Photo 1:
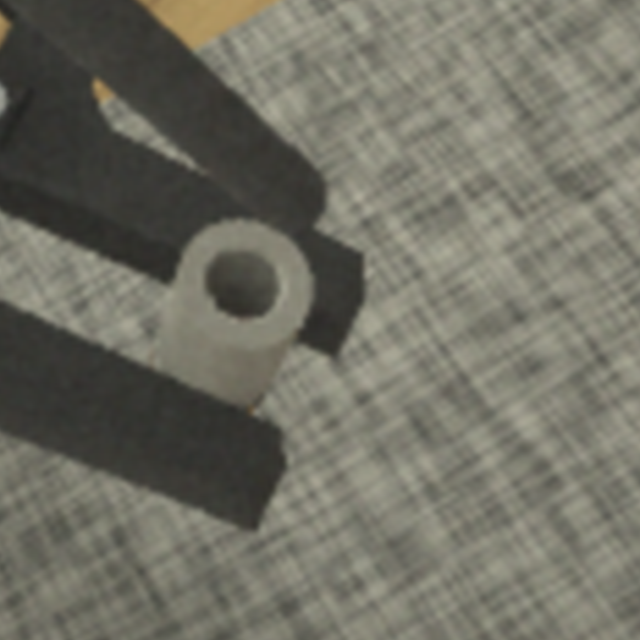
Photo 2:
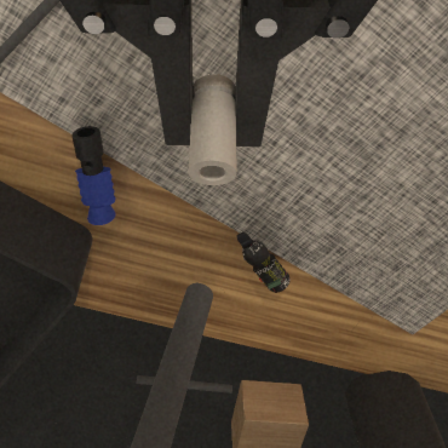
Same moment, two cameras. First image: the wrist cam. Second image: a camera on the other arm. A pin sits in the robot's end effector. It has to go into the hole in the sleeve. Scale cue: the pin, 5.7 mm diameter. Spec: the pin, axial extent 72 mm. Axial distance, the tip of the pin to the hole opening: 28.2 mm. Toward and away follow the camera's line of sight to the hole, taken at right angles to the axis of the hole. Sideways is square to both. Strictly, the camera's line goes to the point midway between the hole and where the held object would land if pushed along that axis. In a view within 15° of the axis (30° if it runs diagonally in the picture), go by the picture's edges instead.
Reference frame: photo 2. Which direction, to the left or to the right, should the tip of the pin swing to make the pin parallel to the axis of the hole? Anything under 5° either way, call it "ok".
left
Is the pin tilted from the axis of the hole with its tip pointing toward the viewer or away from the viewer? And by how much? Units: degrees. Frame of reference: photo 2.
28° away
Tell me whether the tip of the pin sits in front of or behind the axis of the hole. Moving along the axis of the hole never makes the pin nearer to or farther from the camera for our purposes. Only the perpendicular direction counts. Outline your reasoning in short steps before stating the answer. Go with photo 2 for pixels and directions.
Photo 2: tip at [199, 293], hole at [212, 173]
Photo 1: tip at [292, 198], hole at [244, 283]
Let g be the gap along the axis, d the offset away from photo 2's camera, and s the offset to the right in photo 2
s ≈ -2.1 mm
In photo 2 it looks 24.7 mm out along the axis: 0.86 g + 0.51 d + 0.01 s = 24.7
In photo 1 it looks 0.8 mm across the axis (right is positive): 1.0 d + 0.07 s = 0.8
Solving: g = 28.2 mm, d = 0.9 mm
Final answer: behind
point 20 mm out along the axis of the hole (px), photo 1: [277, 205]
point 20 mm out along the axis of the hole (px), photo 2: [210, 254]
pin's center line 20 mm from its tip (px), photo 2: [172, 378]
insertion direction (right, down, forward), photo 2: [0.03, -0.80, 0.60]
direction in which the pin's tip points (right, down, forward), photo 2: [0.22, -0.42, 0.88]
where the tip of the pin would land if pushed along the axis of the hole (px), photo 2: [203, 175]
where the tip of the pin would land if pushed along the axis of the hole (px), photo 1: [244, 309]
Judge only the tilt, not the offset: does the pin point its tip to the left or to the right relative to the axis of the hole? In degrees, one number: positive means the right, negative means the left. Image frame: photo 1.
28
